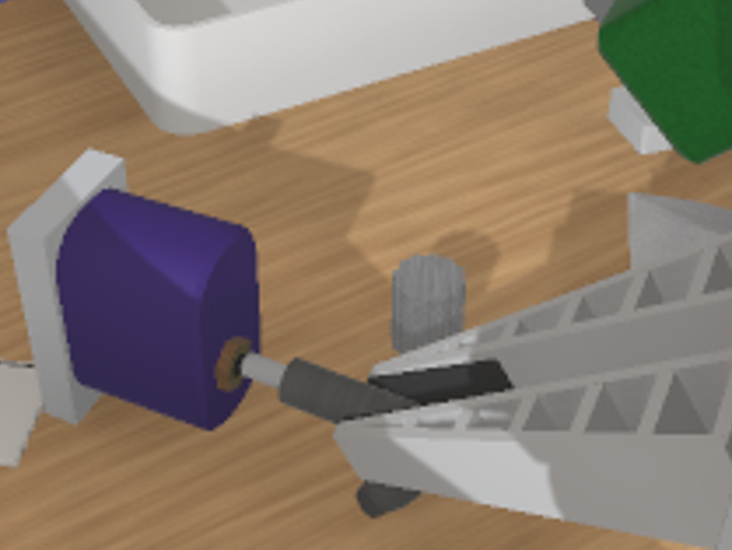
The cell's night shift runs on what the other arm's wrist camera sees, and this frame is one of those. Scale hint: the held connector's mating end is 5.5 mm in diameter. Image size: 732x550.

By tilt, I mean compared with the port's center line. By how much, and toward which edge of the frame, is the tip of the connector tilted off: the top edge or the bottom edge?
2° toward the top edge
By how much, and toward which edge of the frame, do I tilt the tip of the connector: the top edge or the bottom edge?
2° toward the bottom edge
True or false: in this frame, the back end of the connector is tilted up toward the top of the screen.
False
